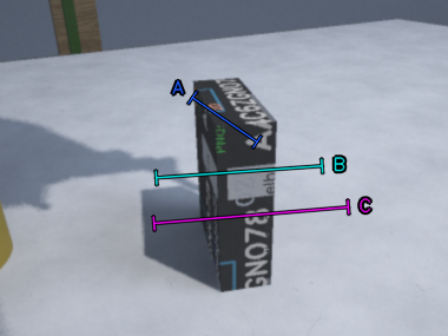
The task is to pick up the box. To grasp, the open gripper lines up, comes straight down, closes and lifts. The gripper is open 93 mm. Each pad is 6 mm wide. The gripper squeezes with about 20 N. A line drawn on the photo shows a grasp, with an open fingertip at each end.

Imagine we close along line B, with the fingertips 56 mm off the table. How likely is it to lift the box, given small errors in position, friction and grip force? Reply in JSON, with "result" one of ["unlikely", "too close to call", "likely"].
{"result": "likely"}
